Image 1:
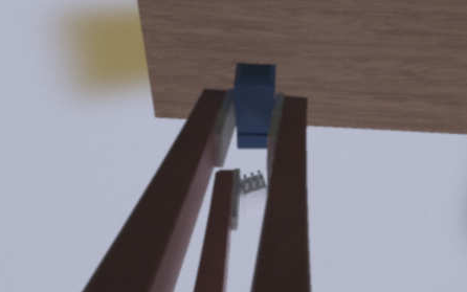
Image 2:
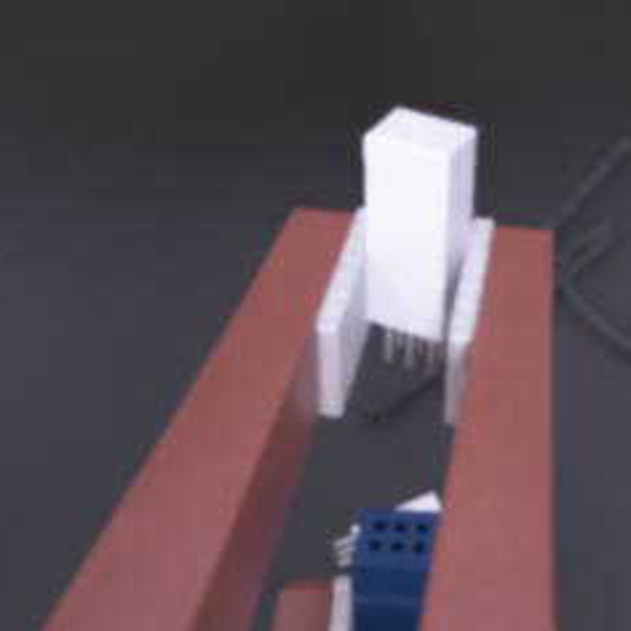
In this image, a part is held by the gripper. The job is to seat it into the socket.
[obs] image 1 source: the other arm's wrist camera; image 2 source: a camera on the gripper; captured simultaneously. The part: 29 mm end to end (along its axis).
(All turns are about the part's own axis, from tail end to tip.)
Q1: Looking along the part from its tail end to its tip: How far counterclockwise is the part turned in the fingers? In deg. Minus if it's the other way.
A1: -18
